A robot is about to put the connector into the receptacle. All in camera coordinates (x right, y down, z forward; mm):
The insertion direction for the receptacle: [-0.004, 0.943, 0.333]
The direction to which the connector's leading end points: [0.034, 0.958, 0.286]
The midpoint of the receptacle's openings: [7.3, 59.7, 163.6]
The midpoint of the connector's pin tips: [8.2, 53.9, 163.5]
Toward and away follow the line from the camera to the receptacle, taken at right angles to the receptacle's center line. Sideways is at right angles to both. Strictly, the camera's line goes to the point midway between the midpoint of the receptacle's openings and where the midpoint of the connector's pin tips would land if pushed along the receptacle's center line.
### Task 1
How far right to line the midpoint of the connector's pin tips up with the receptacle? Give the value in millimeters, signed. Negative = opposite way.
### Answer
-0.8
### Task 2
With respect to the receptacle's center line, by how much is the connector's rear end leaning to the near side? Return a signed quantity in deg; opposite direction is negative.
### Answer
-3
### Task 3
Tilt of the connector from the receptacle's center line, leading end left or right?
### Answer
Right
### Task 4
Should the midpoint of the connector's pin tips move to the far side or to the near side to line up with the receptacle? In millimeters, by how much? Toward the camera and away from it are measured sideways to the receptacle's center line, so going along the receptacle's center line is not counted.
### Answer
Near side, 1.9 mm
